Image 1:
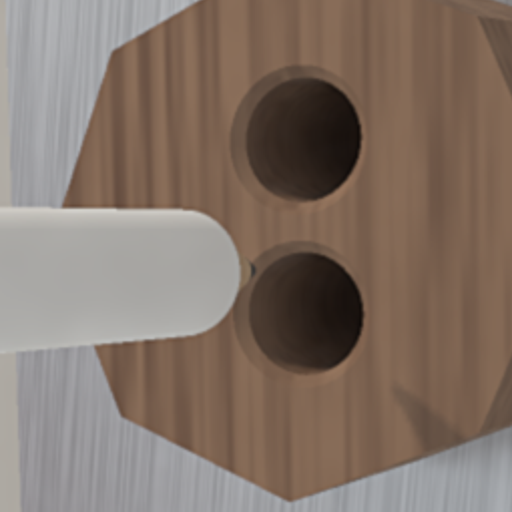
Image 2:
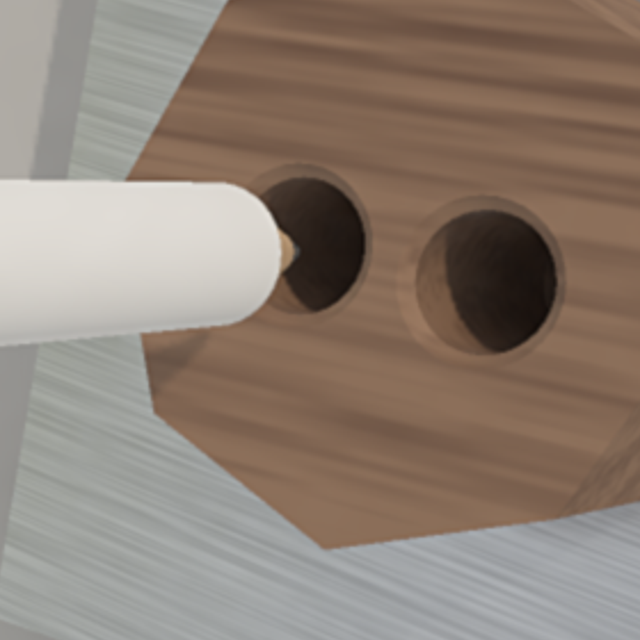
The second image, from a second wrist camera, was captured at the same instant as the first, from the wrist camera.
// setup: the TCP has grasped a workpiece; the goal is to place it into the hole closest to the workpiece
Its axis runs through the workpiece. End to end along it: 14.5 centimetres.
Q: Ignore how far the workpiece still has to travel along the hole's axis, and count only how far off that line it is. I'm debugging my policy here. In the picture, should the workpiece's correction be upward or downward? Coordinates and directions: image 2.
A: Upward
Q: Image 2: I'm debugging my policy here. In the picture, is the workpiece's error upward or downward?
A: Downward
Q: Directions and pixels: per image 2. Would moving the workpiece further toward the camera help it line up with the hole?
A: No
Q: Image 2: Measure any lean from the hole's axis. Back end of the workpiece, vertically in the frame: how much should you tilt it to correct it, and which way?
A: 2°, up
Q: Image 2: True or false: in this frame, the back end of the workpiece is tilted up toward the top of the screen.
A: False
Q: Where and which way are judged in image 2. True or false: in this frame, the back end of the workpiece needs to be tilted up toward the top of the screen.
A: True
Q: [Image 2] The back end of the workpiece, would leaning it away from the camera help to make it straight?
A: Yes
